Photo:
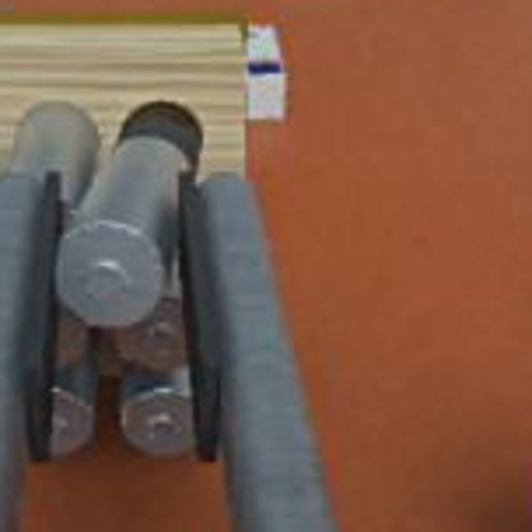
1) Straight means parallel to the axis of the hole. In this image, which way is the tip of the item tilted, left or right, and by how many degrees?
Right, 6 degrees
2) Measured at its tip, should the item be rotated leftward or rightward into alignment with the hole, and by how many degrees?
Leftward, 6°
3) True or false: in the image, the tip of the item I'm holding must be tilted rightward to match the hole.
False
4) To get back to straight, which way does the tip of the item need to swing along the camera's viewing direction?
Toward the camera
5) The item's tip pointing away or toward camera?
away
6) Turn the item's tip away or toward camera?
toward
